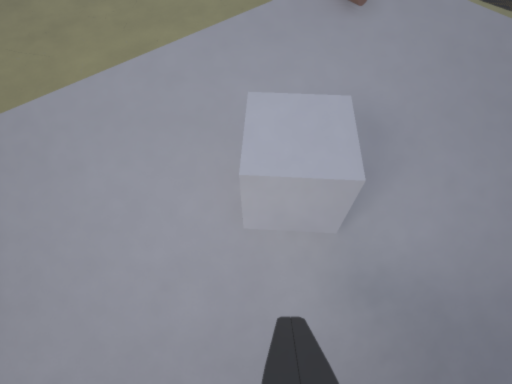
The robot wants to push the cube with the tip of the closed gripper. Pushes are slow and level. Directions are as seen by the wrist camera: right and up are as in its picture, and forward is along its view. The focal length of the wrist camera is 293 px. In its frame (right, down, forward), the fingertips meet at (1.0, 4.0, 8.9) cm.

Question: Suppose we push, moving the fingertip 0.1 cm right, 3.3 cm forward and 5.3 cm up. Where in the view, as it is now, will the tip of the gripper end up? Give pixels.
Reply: (283, 161)

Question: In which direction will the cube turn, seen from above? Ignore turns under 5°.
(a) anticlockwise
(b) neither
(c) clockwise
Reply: c

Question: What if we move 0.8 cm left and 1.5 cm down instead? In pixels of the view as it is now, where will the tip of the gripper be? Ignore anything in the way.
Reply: (262, 374)

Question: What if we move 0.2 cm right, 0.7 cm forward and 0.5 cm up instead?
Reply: (293, 300)
